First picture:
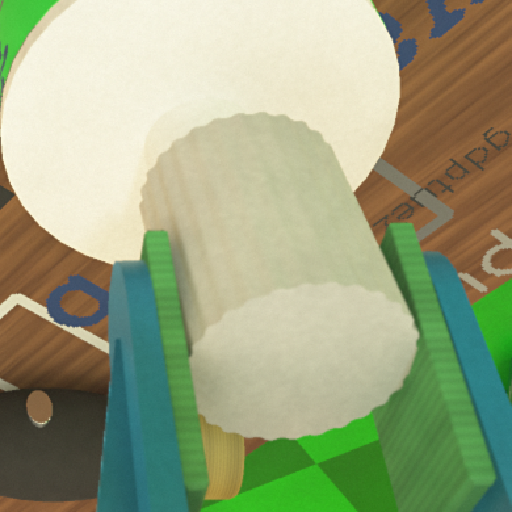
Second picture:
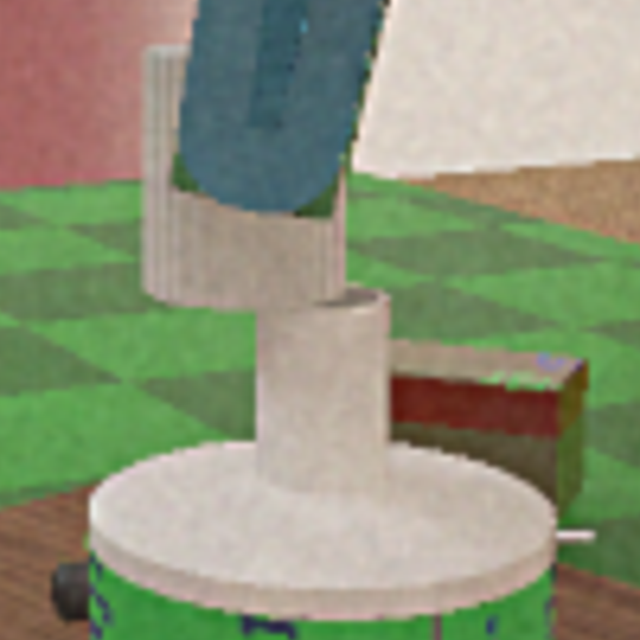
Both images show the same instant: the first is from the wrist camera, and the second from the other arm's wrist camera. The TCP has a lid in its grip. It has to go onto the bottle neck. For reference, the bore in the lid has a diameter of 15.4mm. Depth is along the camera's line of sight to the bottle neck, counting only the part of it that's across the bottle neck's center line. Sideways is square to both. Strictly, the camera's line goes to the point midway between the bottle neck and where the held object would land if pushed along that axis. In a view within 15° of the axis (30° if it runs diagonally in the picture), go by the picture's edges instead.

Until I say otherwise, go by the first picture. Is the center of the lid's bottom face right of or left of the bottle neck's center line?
Right
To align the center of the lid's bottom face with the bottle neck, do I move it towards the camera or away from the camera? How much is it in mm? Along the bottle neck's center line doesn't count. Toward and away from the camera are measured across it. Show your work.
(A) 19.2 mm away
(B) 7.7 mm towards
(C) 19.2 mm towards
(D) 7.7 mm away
The first picture: leading end at (237, 192), bottle neck at (230, 247)
The second picture: leading end at (244, 290), bottle neck at (322, 296)
Let g be the gap along the axis, d the offset away from the first picture's camera, and s the offset to the right in the first picture
s ≈ 2.4 mm
In the first picture it looks -5.4 mm out along the axis: 0.69 g + 0.73 d - 0.01 s = -5.4
In the second picture it looks 0.4 mm out along the axis: 0.98 g + 0.06 d + 0.21 s = 0.4
Solving: g = 0.4 mm, d = -7.7 mm
Answer: D
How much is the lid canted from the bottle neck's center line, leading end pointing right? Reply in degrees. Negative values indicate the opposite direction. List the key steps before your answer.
Leading end at (237, 192)
20 mm back along its center line: (285, 327)
If it were straight, that would be at (280, 328)
The difference has a component of 5.2 px right
At about 11.39 px/mm, that's 5.2 / 11.39 = 0.5 mm
Its back end leans asin(0.5 / 20) = 1° that way, so its leading end points left
Answer: -1
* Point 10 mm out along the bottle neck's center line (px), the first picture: (248, 311)
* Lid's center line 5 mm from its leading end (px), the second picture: (244, 242)
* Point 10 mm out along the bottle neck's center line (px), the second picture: (324, 200)
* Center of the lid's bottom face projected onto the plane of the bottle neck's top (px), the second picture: (244, 294)
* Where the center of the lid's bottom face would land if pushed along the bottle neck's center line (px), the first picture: (237, 190)
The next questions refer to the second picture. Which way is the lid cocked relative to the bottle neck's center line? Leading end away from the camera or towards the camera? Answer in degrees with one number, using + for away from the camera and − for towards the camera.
-1
